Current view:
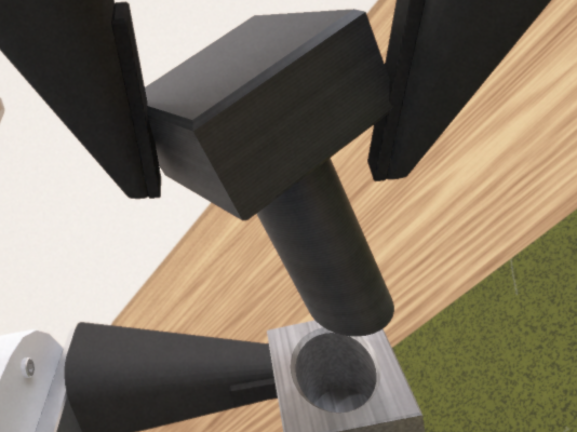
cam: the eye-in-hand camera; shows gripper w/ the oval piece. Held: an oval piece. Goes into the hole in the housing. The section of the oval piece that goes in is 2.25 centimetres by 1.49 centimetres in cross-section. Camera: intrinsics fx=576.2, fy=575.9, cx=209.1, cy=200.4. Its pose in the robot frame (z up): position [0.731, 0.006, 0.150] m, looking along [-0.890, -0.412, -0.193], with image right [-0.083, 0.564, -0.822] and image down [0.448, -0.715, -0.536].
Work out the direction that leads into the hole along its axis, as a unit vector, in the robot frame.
[0.00, -0.66, -0.75]

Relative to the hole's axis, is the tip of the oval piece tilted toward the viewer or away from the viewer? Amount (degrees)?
away, 5°

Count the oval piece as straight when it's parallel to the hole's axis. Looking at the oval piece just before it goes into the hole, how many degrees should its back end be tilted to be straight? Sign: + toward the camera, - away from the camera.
-5°

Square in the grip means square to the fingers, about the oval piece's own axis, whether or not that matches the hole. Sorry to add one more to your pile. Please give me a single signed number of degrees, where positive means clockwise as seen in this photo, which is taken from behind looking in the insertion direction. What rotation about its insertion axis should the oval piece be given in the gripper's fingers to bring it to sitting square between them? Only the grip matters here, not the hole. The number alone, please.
27

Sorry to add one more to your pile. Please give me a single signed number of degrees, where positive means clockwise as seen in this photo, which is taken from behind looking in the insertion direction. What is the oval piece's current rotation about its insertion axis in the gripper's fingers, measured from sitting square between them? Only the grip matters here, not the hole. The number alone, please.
-27

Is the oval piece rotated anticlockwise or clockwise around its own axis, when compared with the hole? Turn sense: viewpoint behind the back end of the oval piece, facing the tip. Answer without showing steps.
anticlockwise

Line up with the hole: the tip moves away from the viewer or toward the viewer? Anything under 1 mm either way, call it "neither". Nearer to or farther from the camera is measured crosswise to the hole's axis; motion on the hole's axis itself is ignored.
neither

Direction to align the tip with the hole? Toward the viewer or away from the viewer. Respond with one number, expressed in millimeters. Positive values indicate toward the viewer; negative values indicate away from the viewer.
-0.6

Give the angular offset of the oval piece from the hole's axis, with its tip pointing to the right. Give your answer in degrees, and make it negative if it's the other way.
12

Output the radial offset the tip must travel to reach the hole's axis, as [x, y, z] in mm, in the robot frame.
[-0.6, -4.0, 3.5]

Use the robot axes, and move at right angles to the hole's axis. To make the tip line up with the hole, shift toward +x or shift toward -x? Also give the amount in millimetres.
-x, 0.6 mm

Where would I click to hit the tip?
[347, 302]

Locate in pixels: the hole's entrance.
[334, 365]

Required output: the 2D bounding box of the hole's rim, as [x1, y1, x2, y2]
[294, 329, 376, 409]

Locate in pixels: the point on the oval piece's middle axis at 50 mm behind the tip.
[245, 92]

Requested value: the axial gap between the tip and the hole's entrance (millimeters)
16.7 mm

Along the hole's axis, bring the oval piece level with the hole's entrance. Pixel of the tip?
[359, 364]
